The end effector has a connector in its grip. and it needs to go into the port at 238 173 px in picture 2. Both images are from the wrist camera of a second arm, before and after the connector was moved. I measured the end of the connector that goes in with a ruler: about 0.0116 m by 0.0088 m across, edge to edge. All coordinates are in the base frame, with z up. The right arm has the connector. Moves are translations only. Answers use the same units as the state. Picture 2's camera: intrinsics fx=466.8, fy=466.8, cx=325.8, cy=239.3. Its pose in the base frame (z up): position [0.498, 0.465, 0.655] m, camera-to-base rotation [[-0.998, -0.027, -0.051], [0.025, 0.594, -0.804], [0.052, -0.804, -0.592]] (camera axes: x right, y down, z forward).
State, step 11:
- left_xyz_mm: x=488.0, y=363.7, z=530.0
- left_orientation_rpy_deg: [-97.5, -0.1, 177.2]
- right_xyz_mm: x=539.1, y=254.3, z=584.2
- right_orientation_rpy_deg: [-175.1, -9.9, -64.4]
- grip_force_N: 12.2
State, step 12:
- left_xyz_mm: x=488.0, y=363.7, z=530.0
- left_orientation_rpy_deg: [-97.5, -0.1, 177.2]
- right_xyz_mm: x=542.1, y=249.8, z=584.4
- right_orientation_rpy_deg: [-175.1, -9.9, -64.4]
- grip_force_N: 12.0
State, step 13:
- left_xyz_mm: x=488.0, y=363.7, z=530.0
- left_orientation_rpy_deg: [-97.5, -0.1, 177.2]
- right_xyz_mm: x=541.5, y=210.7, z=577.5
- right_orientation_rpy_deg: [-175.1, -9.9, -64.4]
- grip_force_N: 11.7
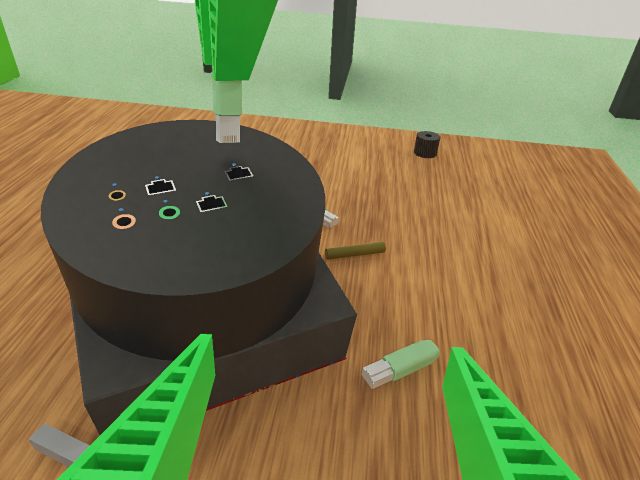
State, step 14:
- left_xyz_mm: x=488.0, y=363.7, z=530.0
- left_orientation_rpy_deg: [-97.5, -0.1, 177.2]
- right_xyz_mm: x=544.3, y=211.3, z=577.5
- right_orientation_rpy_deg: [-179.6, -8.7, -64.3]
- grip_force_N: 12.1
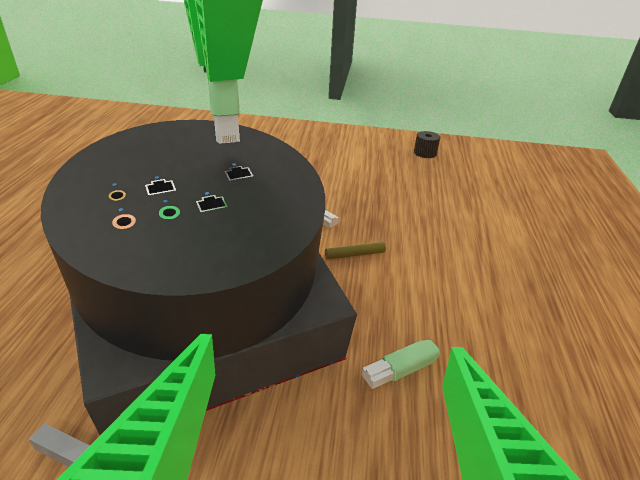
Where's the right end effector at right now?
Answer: x=544.3, y=211.3, z=577.5
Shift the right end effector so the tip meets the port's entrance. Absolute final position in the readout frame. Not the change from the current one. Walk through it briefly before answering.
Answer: Now at x=544.3, y=211.3, z=577.5
Move by x=-7.1, y=14.2, z=-12.2
x: 544.3 - 7.1 = 537.2
y: 211.3 + 14.2 = 225.5
z: 577.5 - 12.2 = 565.3
Answer: x=537.2, y=225.5, z=565.3
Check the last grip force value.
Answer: 12.1 N
